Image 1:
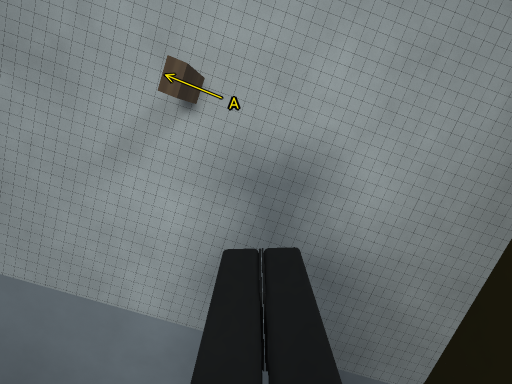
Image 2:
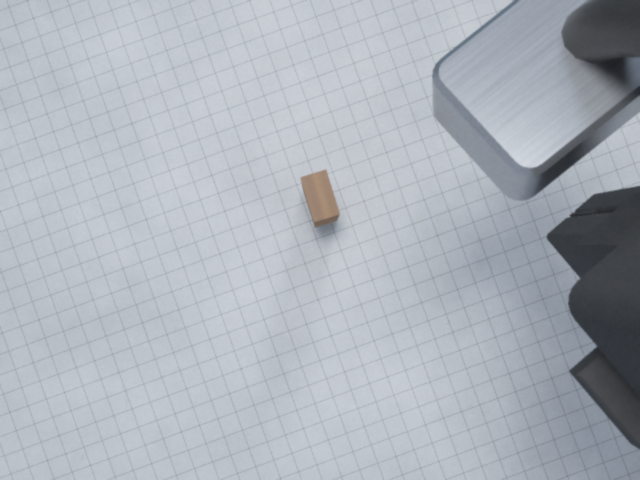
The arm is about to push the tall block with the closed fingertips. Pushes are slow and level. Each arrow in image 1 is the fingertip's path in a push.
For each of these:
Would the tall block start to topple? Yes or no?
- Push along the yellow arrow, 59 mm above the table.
Yes
